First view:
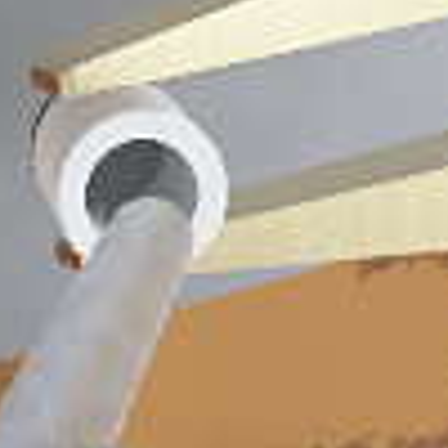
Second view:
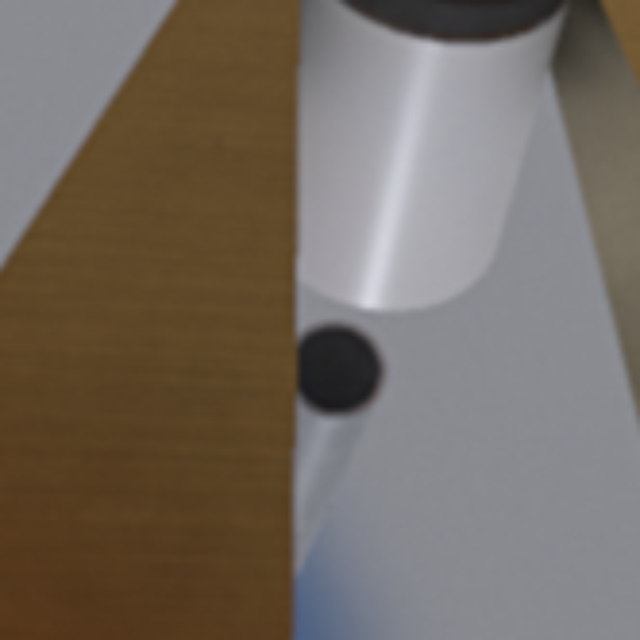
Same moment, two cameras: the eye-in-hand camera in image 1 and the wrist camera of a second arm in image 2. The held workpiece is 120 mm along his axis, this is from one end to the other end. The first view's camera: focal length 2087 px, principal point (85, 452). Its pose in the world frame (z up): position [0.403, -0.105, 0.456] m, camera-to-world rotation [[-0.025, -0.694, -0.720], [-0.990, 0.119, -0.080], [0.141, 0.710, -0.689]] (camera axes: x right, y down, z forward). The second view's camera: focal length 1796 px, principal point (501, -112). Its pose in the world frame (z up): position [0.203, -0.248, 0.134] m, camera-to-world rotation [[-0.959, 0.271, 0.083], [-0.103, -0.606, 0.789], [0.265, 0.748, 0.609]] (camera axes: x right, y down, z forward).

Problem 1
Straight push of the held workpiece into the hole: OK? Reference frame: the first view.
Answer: Not yet. Swing the held workpiece's tail end 15° right, pivoting on its leading end. Shift the held workpiece 3 mm right. Then guide it straight in.
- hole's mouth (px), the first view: (142, 195)
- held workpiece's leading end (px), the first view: (150, 241)
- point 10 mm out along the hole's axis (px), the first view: (153, 212)
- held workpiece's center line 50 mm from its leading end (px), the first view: (87, 365)
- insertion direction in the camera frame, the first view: [-0.11, -0.32, 0.94]
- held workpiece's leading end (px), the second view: (336, 368)
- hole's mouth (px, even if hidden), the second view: (378, 216)
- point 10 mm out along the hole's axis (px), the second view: (361, 290)
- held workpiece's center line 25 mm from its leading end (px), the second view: (299, 460)
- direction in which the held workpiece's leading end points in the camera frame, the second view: [0.23, -0.61, -0.76]
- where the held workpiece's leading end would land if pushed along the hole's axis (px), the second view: (375, 195)
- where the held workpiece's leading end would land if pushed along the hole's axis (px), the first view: (121, 197)
